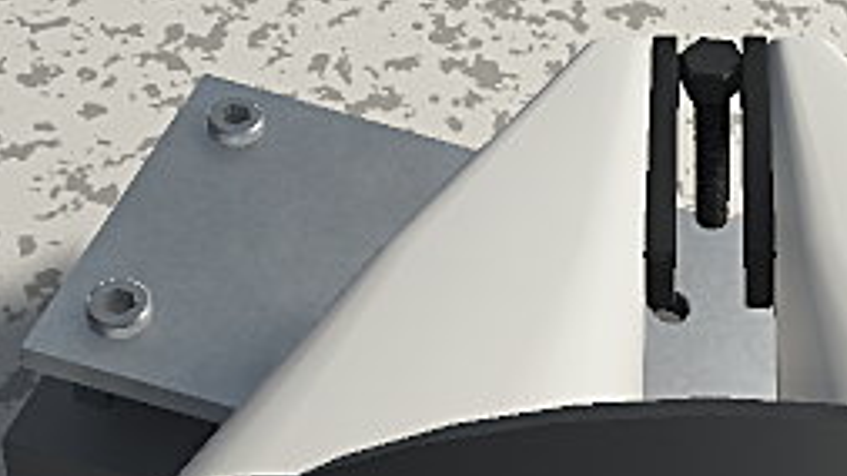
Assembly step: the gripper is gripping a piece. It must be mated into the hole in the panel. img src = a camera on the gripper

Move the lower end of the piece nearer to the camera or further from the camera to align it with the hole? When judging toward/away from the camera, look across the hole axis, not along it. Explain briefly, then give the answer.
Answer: Bottom at (711, 218), hole at (670, 306)
Gap along the axis ≈ 11.0 mm
Pushed straight in, it lands at (686, 298)
Its miss has a component of 12.8 px further from the camera
Scale that way ≈ 8.53 px/mm
Offset = 12.8 / 8.53 = 1.5 mm
So: Nearer
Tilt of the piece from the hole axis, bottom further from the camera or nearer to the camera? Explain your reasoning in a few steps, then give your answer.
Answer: Bottom at (711, 218)
10 mm back along its center line: (711, 136)
If it were straight, that would be at (736, 137)
The difference has a component of 4.7 px nearer to the camera
At about 8.39 px/mm, that's 4.7 / 8.39 = 0.6 mm
Its top leans asin(0.6 / 10) = 3° that way, so its bottom points further from the camera
So: Further
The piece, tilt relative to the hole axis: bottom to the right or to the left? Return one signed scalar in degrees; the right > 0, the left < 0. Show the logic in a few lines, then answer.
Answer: Bottom at (711, 218)
10 mm back along its center line: (711, 136)
If it were straight, that would be at (736, 137)
The difference has a component of 24.0 px to the left
At about 12.17 px/mm, that's 24.0 / 12.17 = 2.0 mm
Its top leans asin(2.0 / 10) = 12° that way, so its bottom points to the right
So: +12
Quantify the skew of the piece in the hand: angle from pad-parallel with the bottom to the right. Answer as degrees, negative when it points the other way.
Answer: 0
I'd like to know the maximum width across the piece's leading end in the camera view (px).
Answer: 35 px
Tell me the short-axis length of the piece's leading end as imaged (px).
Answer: 26 px
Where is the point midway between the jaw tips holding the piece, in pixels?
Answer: (709, 59)
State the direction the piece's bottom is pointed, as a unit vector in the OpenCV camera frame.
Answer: [0.00, 0.74, 0.67]
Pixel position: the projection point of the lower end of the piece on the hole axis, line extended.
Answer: (694, 226)
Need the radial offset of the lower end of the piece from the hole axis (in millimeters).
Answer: 1.9 mm
